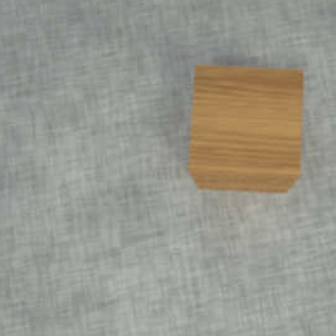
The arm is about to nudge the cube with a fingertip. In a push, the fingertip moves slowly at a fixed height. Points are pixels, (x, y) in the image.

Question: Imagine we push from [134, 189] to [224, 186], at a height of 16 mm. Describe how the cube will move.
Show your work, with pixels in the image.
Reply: In the image, it goes mostly right.
The center of mass is at [245, 136]. Projected to the push's height, it's at [245, 142].
The push's line passes below the center of mass.
Pushing right, below the center of mass, turns it counterclockwise.
Answer: It slides, and turns counterclockwise by about 25° (seen from above).
